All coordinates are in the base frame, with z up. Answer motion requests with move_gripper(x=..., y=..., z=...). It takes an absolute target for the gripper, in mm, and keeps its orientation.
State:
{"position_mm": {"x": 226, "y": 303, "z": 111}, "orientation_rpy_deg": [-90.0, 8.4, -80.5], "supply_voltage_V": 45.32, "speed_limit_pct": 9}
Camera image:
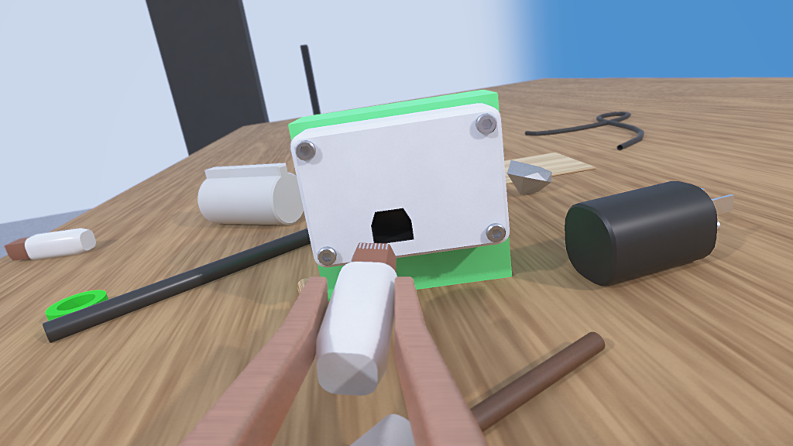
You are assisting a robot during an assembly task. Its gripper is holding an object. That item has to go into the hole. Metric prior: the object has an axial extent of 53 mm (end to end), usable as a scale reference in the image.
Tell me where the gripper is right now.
{"x": 226, "y": 303, "z": 111}
